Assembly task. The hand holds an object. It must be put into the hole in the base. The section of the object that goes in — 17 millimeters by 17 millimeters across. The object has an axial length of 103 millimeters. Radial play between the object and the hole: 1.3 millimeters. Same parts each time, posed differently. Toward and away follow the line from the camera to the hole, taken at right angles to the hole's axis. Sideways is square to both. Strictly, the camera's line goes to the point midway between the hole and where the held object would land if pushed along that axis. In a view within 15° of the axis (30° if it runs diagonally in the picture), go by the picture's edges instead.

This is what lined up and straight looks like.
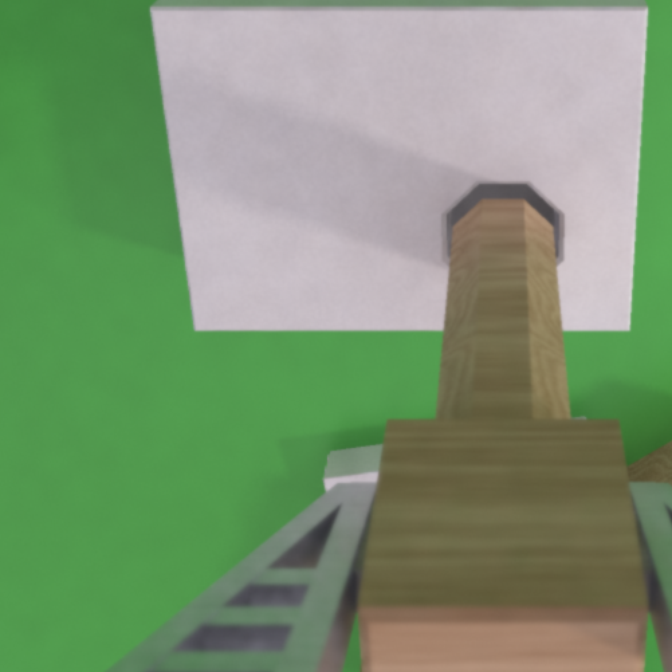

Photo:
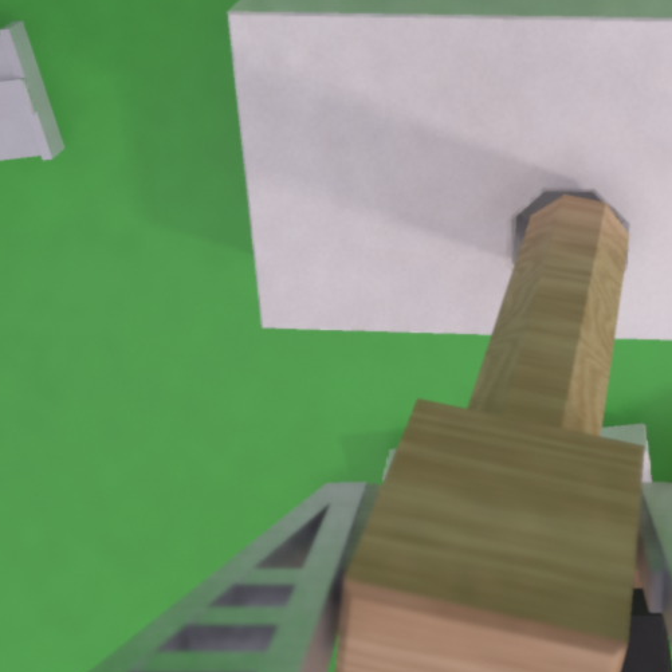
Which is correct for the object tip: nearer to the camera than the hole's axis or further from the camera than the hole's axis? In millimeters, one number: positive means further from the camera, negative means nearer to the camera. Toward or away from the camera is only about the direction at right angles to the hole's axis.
-2.3

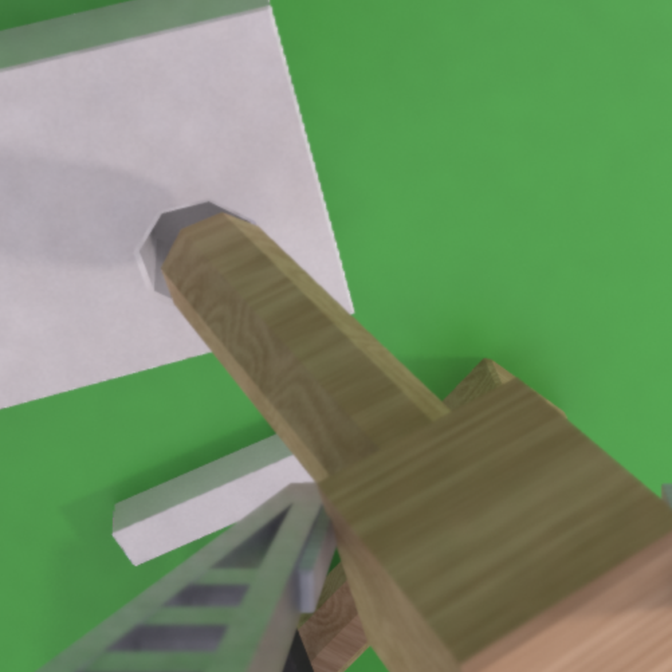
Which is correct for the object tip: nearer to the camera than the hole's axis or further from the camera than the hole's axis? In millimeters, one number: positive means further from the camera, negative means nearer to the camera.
-5.9

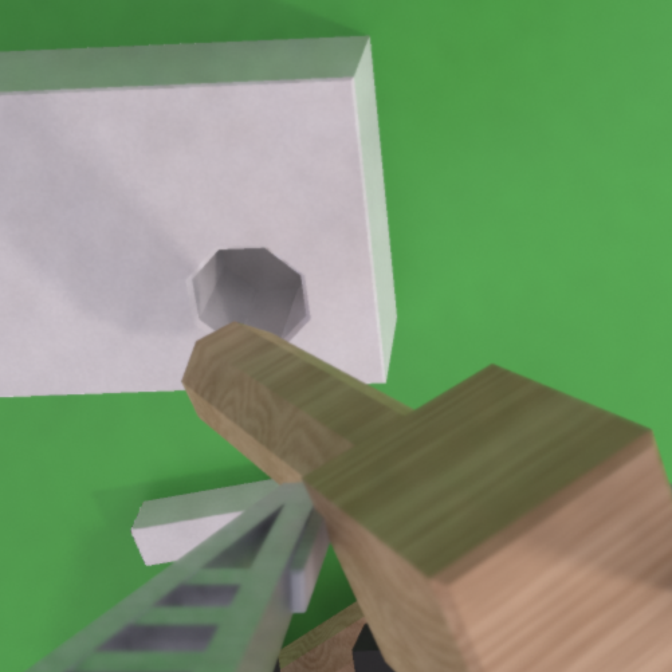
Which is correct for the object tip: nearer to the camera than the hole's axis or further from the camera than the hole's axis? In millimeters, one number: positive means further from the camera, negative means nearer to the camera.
4.4
